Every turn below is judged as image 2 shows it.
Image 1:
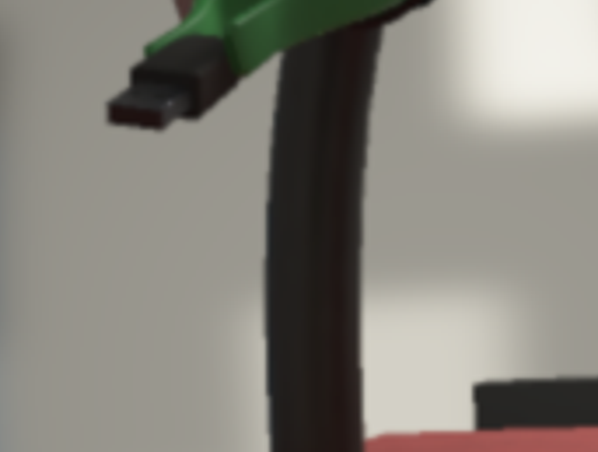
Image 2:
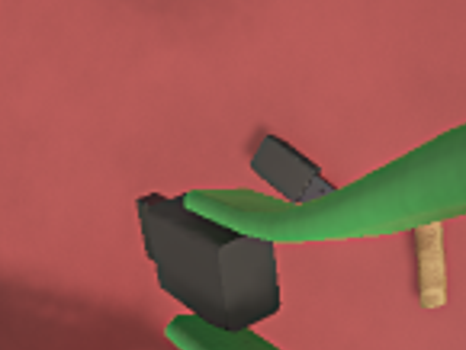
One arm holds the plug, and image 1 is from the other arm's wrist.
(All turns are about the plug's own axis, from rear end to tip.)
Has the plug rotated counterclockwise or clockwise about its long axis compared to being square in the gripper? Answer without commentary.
counterclockwise
